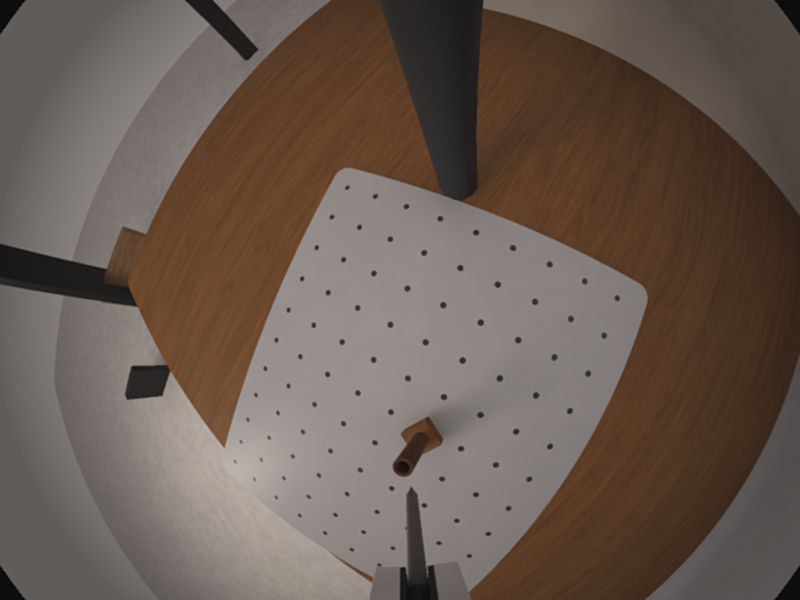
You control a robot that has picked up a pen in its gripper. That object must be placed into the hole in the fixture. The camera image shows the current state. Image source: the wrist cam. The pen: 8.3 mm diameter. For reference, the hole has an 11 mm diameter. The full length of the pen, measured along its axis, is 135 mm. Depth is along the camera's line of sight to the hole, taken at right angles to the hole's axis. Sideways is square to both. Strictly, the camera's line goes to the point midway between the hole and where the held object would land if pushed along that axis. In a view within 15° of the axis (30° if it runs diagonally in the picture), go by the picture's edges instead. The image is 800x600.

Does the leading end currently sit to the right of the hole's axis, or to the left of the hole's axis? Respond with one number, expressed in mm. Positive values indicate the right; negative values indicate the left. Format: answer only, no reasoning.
13.1
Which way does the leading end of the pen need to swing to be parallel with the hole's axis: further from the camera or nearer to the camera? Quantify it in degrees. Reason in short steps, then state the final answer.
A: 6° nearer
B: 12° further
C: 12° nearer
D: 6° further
Leading end at (411, 486)
50 mm back along its center line: (413, 516)
If it were straight, that would be at (392, 522)
The difference has a component of 13.0 px nearer to the camera
At about 1.25 px/mm, that's 13.0 / 1.25 = 10.4 mm
Its tail end leans asin(10.4 / 50) = 12° that way, so its leading end points further from the camera
Answer: C
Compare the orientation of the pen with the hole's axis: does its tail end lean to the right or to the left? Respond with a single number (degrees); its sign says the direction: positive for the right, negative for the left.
10
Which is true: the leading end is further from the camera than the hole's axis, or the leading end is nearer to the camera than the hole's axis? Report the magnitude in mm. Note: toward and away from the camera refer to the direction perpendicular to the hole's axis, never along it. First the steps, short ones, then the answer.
Leading end at (411, 486), hole at (402, 467)
Gap along the axis ≈ 6.5 mm
Pushed straight in, it lands at (413, 483)
Its miss has a component of 9.1 px further from the camera
Scale that way ≈ 1.09 px/mm
Offset = 9.1 / 1.09 = 8.3 mm
Answer: 8.3 mm further
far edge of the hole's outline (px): (399, 472)
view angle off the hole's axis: 29°
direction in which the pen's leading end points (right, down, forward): [0.01, 0.24, 0.97]
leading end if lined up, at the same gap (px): (400, 471)
